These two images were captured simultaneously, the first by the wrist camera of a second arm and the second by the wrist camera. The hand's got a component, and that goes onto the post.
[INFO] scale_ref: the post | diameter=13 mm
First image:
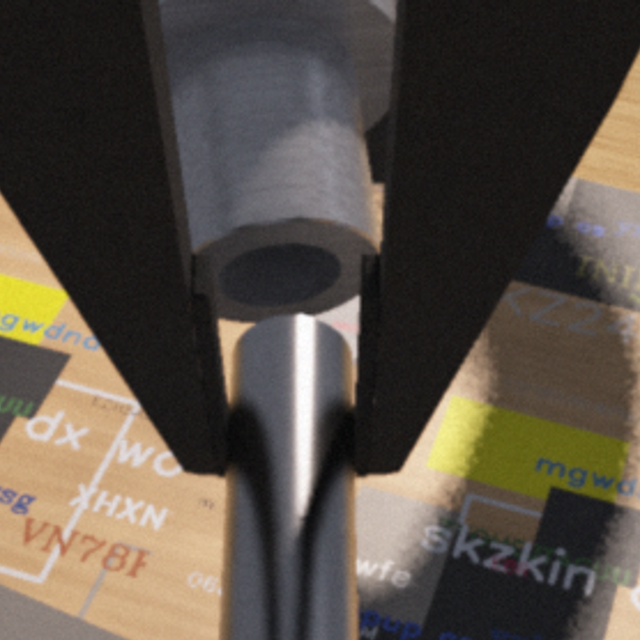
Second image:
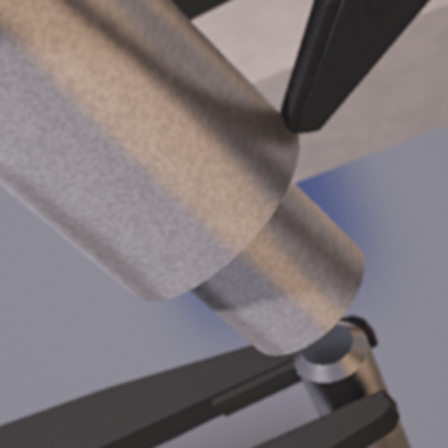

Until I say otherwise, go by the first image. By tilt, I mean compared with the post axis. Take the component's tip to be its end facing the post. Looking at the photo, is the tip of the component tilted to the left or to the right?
To the right.
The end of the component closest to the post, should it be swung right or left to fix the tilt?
It should be swung left.
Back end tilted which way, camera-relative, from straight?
Toward the camera.
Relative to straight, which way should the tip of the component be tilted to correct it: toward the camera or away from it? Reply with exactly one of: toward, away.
toward
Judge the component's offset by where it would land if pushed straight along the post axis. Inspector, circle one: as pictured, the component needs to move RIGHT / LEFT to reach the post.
Right
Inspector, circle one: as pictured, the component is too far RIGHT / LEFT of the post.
Left
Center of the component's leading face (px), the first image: (279, 276)
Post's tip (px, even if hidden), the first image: (292, 347)
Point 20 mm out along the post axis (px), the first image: (294, 223)
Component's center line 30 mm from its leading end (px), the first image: (248, 40)
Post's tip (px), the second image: (326, 344)
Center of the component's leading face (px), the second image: (305, 296)
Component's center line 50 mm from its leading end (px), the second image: (87, 96)
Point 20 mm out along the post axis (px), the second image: (291, 266)
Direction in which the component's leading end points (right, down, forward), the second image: [0.71, 0.58, 0.40]
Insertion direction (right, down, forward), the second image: [0.42, 0.65, 0.63]
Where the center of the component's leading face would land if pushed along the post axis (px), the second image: (324, 337)
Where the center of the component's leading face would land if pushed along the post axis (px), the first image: (278, 346)
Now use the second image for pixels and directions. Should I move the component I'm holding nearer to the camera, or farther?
I should move it nearer.
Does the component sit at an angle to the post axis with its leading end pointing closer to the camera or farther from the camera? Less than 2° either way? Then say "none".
Closer
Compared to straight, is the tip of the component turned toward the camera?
Yes
